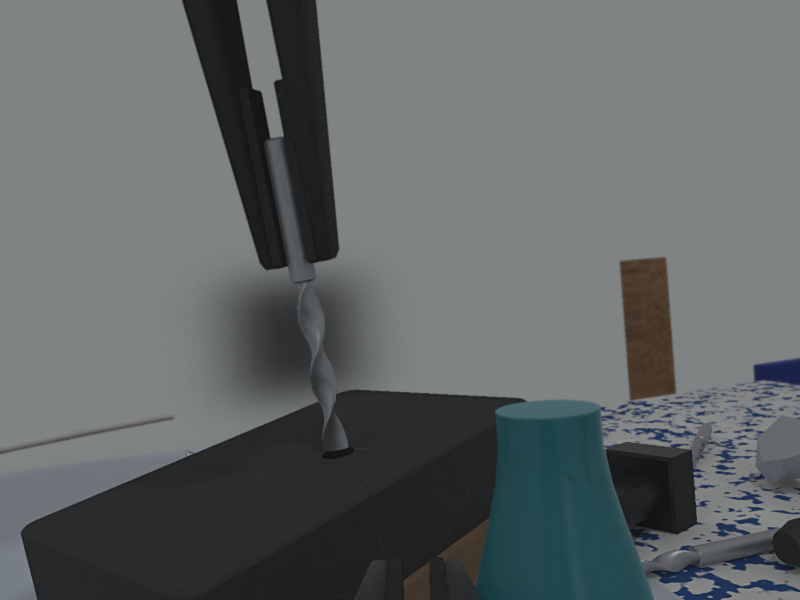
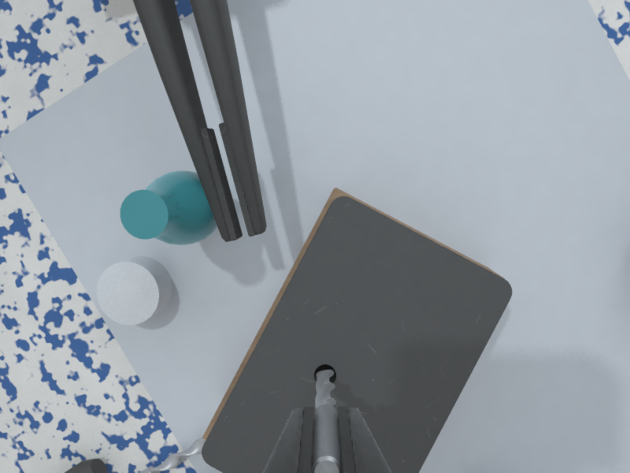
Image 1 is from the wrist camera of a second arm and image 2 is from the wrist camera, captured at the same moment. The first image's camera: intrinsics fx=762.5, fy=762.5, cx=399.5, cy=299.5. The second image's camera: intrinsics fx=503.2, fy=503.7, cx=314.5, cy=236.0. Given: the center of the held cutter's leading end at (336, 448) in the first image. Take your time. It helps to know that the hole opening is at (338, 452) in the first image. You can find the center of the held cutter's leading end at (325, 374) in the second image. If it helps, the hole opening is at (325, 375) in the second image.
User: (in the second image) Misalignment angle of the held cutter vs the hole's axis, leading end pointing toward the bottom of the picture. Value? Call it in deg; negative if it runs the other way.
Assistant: 0
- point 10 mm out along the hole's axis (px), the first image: (330, 410)
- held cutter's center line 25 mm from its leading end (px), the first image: (315, 341)
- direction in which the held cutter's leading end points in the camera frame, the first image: [0.17, 0.98, 0.12]
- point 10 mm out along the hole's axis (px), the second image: (325, 384)
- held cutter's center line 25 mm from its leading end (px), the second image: (325, 397)
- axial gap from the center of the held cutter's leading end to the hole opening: 1 mm
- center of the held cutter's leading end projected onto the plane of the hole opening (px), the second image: (325, 373)
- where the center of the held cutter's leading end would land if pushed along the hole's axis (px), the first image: (337, 454)
